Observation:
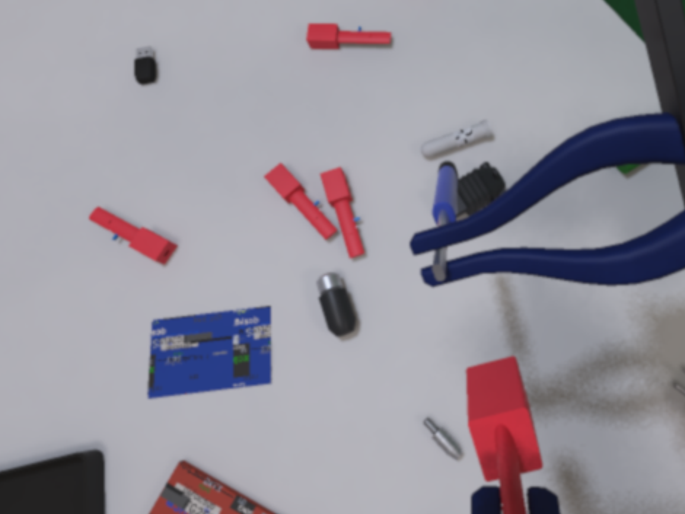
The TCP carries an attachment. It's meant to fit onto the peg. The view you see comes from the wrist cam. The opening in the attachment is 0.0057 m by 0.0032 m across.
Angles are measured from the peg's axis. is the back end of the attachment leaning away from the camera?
no
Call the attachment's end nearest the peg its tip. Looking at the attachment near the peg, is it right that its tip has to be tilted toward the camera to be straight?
Yes
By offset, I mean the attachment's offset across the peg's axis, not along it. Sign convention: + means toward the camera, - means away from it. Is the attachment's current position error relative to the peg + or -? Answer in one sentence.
The error is -.
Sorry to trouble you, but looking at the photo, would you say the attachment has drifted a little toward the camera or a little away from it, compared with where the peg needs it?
away
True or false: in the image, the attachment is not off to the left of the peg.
True
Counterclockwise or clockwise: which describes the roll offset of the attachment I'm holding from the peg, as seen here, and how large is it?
Clockwise, 3.2°.
